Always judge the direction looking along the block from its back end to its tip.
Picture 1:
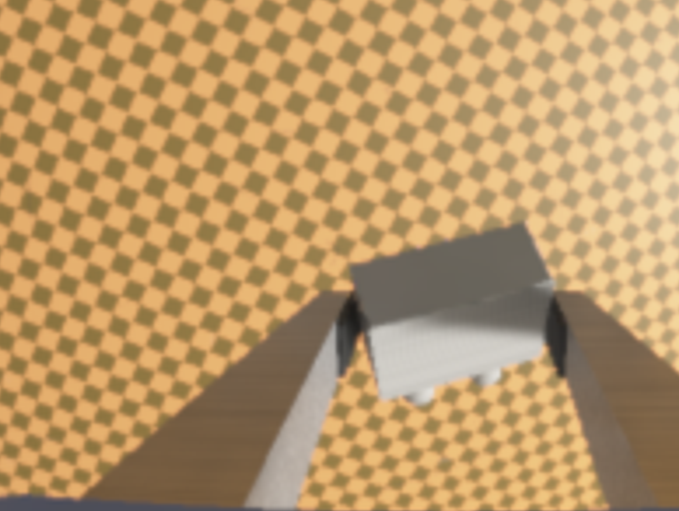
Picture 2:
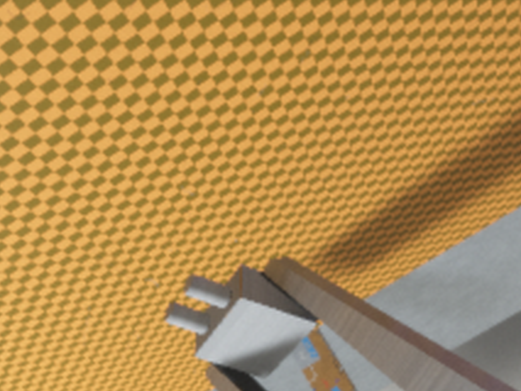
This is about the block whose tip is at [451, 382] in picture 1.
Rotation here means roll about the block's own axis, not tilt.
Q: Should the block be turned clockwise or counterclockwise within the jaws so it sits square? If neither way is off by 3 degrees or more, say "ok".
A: clockwise
